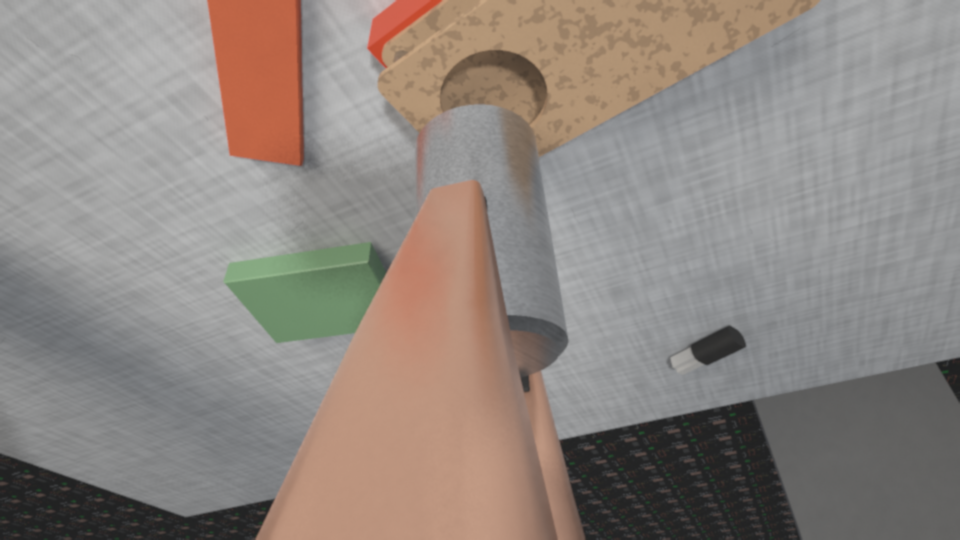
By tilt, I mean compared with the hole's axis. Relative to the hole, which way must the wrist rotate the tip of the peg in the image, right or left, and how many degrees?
Right, 2.4 degrees
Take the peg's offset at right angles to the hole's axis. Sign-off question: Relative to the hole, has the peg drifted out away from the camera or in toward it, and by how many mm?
In toward the camera, 6.6 mm
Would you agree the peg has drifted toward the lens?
Yes
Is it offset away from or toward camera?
Toward
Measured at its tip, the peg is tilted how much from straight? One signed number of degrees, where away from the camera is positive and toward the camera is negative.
-8.3°
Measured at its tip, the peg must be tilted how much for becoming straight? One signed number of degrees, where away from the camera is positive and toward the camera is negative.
+8.3°
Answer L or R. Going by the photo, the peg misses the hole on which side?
L
